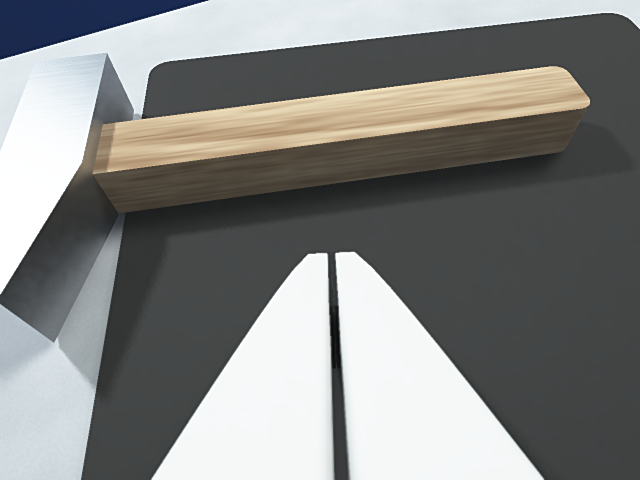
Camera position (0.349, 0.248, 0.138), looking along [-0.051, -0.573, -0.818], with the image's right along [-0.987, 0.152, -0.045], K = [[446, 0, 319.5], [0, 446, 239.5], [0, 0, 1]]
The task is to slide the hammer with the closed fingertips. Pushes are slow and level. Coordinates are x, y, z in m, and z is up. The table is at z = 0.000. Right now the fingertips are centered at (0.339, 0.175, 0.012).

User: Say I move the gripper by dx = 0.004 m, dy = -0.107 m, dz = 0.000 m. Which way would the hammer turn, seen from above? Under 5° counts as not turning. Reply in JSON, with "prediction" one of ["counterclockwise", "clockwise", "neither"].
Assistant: {"prediction": "counterclockwise"}
